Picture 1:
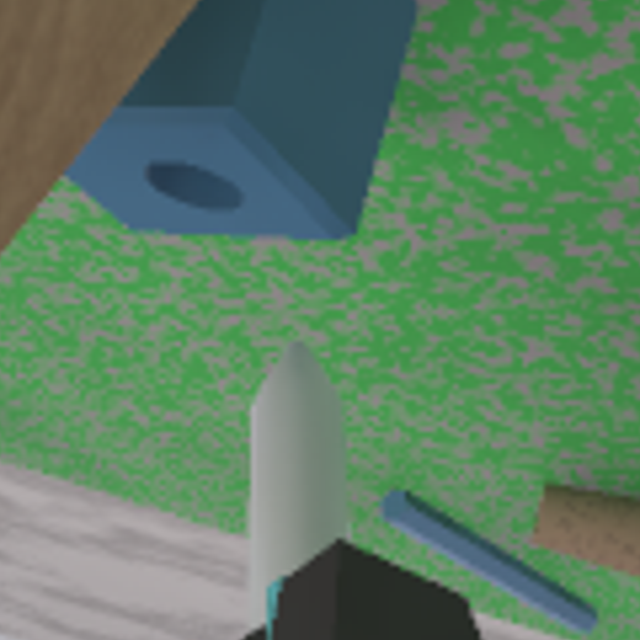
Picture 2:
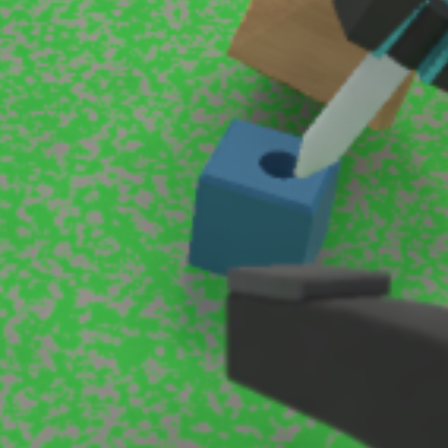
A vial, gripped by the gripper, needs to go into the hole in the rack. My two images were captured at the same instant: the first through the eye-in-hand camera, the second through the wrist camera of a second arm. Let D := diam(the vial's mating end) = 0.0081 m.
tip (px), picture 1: (297, 348)
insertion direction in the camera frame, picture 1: [0.26, -0.93, 0.25]

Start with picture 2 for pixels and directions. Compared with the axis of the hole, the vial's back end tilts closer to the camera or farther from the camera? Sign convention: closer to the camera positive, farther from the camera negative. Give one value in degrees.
-11

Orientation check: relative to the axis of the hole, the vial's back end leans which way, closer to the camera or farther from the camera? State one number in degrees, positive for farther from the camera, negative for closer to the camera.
11
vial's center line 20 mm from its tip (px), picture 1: (298, 529)
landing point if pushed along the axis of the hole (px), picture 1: (323, 254)
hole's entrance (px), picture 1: (193, 186)

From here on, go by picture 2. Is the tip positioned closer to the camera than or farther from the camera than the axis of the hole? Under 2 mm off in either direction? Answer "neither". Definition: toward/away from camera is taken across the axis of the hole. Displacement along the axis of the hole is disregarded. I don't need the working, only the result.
closer
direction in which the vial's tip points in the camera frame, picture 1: [0.00, -0.77, 0.64]
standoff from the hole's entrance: 9 mm
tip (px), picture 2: (298, 174)

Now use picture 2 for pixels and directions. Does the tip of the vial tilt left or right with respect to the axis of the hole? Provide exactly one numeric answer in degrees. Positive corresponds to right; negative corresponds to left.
-27

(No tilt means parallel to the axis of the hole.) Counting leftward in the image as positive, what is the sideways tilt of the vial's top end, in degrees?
-27°
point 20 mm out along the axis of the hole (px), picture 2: (293, 85)
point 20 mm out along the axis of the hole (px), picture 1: (127, 401)
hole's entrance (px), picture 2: (280, 164)
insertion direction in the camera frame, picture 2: [-0.02, 0.76, 0.64]
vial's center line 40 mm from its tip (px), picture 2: (423, 20)
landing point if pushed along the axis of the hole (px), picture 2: (292, 211)

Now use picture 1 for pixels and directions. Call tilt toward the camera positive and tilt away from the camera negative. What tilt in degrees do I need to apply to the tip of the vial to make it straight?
+27°

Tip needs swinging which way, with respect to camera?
Toward the camera.
